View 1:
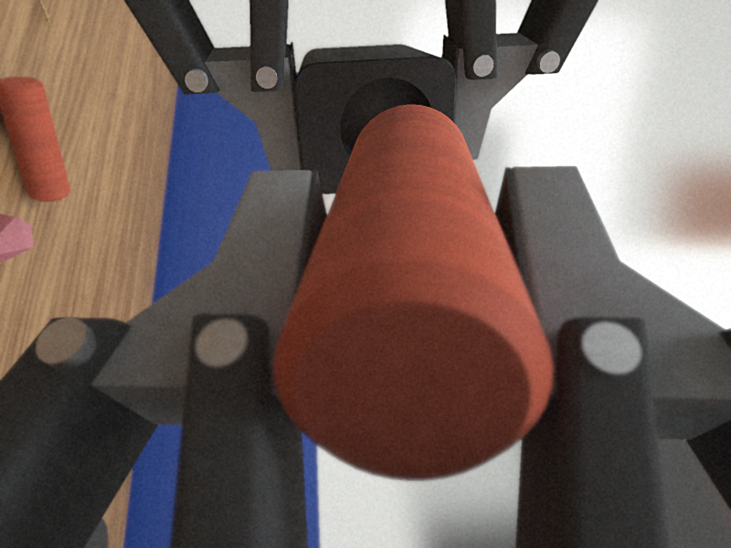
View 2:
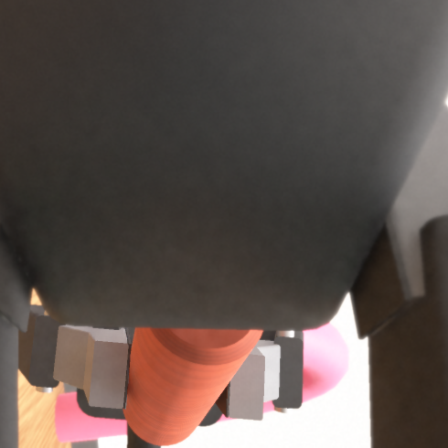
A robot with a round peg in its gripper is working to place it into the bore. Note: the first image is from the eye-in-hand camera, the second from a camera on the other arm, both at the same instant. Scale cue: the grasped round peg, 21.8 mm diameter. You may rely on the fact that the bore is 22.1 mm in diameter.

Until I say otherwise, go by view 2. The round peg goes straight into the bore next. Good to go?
No. Tilt the round peg's tail end 9° right, pivoting on its tip. Move the round peg 0.0010 m left and 0.0016 m to the near side. Then push it straight in.
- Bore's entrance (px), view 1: (387, 128)
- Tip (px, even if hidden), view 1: (409, 162)
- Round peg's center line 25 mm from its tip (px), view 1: (409, 210)
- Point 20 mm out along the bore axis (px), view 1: (400, 149)
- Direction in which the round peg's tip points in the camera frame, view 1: [0.08, -0.48, 0.87]
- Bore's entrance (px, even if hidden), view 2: (202, 223)
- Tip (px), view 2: (205, 297)
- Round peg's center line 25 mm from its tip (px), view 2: (183, 350)
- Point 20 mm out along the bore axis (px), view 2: (199, 293)
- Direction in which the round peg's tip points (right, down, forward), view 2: [0.07, -0.64, -0.77]
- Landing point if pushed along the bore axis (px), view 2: (210, 214)
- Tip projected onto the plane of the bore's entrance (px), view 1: (392, 134)

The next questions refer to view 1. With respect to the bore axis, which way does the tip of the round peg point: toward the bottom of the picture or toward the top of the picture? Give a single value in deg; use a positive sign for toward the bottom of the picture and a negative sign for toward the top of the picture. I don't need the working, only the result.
-1

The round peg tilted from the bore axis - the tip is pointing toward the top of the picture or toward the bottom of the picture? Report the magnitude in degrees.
1° up
